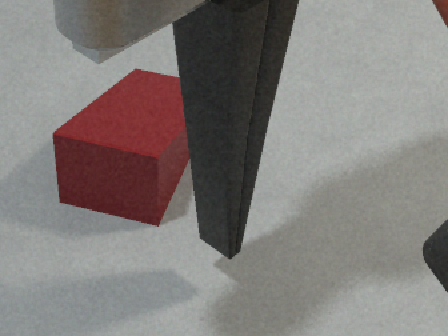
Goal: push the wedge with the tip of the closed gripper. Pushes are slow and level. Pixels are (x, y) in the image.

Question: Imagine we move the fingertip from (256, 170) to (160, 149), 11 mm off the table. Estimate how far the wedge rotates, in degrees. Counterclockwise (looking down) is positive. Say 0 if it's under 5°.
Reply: 0

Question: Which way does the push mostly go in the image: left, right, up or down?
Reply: left
